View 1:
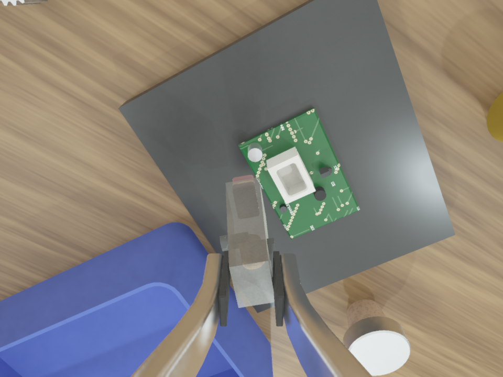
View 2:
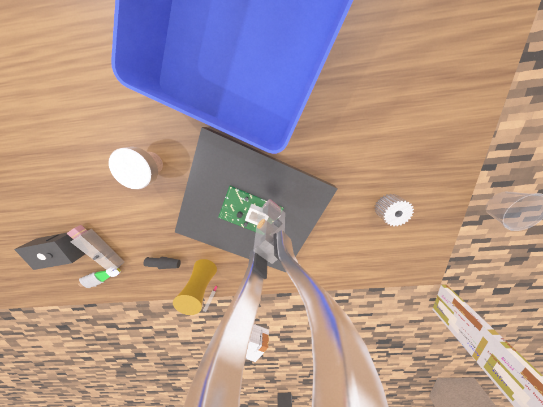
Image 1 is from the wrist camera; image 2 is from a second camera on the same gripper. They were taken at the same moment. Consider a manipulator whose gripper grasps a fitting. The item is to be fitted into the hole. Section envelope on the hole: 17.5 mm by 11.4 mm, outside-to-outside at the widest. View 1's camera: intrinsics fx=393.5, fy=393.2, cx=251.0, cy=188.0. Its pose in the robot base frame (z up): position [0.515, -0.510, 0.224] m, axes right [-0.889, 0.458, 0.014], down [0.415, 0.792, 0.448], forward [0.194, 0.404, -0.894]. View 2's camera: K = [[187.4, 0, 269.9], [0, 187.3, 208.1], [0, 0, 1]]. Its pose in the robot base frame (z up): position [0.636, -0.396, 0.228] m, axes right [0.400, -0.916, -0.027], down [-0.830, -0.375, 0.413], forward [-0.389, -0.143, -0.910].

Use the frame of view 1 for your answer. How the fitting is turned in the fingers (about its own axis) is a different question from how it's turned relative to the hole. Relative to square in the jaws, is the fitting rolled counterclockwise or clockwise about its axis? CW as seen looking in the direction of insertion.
Counterclockwise
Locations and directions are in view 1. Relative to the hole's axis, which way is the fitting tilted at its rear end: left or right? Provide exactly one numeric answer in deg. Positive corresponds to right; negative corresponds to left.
2
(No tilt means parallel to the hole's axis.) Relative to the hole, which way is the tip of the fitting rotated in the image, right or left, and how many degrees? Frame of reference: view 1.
Left, 2 degrees
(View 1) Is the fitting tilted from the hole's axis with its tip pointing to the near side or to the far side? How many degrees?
1° to the far side
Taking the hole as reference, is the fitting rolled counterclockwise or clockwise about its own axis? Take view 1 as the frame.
Clockwise
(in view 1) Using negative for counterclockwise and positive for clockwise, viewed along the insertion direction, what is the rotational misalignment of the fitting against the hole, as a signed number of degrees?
+18°
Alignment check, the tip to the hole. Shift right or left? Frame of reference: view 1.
Right
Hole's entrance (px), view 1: (291, 180)
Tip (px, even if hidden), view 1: (245, 190)
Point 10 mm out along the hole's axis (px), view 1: (293, 188)
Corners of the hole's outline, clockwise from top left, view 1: (275, 171), (294, 162), (307, 188), (289, 197)
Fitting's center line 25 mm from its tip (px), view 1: (247, 213)
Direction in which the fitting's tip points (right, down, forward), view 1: [-0.05, -0.43, 0.90]
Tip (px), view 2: (272, 206)
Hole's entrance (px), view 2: (257, 218)
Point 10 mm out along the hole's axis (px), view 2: (256, 222)
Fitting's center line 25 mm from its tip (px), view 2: (271, 217)
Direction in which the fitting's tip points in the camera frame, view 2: [0.04, -0.45, 0.89]
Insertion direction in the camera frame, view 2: [0.03, -0.41, 0.91]
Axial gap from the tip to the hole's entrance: 6 mm
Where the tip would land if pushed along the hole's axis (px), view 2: (272, 204)
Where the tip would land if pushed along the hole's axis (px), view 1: (245, 184)
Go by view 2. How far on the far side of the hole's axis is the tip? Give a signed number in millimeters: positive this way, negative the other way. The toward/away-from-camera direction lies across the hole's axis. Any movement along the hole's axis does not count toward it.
-20
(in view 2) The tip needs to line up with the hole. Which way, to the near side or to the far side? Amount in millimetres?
20 mm to the far side
